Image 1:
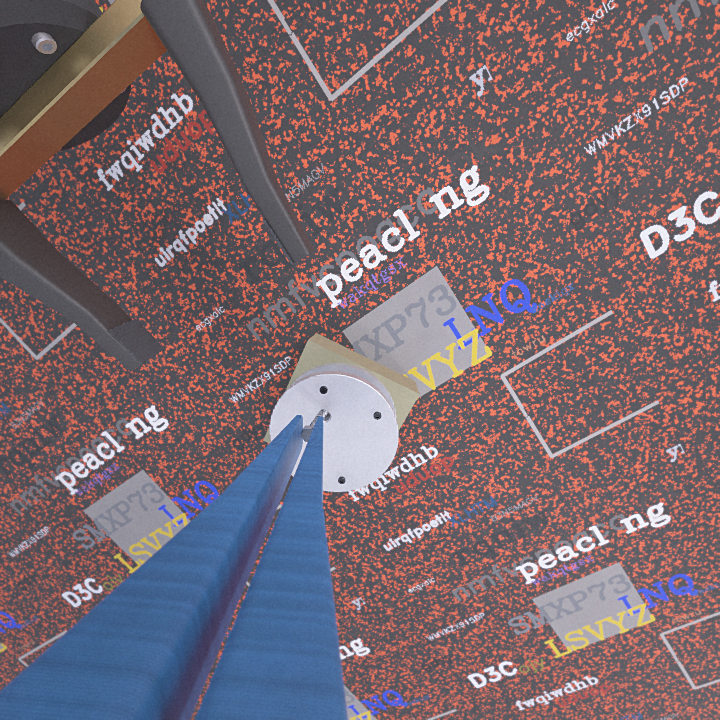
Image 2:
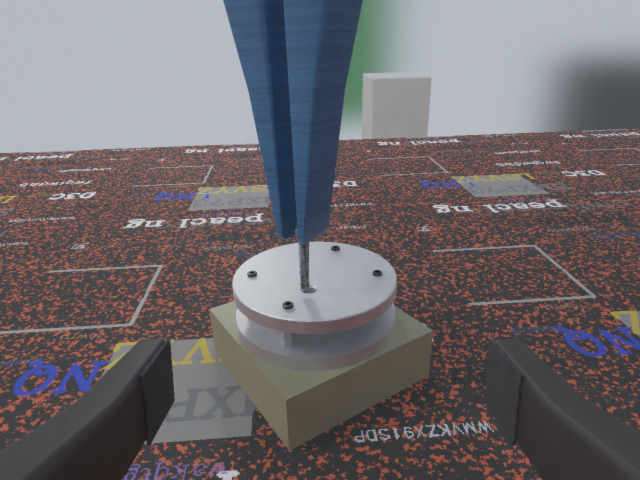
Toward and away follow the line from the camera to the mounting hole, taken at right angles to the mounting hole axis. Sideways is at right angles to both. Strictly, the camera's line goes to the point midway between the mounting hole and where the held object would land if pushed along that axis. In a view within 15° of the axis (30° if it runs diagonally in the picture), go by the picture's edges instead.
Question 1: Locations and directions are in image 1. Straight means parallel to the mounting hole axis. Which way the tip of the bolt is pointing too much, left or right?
It points too much to the right.
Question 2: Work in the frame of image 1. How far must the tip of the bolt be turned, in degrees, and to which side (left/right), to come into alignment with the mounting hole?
5 degrees, left
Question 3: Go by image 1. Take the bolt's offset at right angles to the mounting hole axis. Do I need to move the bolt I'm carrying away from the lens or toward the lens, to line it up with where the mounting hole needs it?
I need to move it away from the lens.
